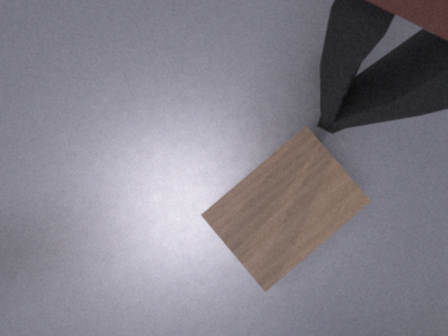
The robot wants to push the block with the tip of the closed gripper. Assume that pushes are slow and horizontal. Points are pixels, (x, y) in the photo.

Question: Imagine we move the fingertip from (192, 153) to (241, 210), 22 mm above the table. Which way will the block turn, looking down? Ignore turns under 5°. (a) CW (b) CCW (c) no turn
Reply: b
